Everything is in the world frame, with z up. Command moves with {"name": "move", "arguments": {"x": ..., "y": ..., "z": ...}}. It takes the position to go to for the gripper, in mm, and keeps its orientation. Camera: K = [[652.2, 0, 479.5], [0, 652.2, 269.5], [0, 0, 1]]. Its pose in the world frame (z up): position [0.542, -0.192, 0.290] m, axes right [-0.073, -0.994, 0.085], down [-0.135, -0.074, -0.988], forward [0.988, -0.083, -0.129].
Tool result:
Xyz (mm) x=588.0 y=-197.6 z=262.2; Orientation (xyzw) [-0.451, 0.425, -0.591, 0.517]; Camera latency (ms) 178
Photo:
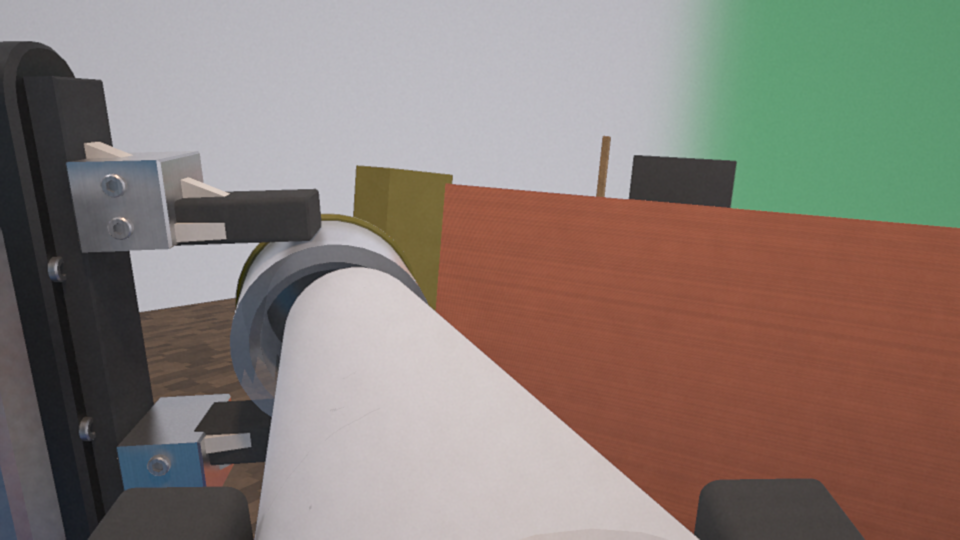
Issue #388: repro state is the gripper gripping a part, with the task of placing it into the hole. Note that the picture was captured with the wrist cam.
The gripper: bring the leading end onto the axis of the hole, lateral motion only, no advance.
{"name": "move", "arguments": {"x": 587.4, "y": -193.6, "z": 260.5}}
